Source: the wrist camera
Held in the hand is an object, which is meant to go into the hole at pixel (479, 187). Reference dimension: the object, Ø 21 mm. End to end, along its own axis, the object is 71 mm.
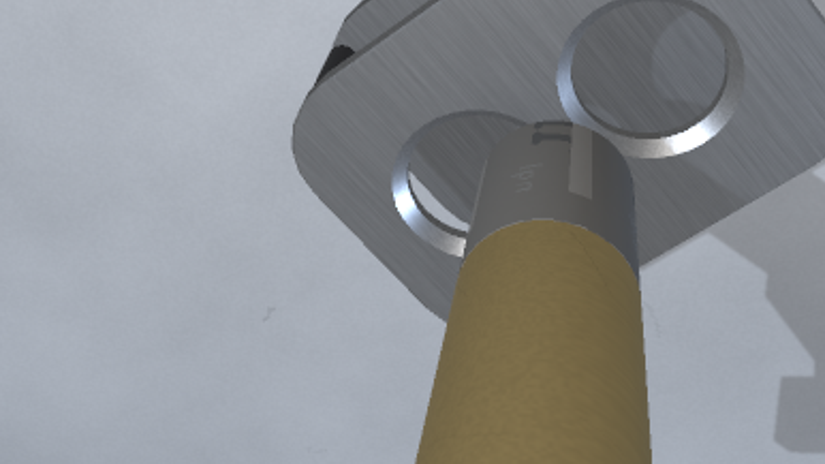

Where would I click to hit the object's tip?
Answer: [556, 188]
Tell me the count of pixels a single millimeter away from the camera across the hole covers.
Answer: 5.6
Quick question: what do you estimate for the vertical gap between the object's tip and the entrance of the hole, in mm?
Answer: 8.8 mm
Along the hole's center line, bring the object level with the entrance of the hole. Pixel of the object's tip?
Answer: [556, 150]
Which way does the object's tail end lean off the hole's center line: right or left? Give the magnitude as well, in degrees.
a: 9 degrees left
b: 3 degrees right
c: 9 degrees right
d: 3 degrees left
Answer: d
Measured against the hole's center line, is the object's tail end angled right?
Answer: no
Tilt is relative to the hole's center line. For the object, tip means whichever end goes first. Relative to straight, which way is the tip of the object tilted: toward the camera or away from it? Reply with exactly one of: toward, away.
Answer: away
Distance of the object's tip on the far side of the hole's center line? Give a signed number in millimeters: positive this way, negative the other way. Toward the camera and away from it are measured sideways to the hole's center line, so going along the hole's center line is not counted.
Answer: -7.4
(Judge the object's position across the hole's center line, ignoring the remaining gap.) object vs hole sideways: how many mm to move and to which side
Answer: 11.0 mm, left
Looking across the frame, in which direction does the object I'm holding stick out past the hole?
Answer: To the right.
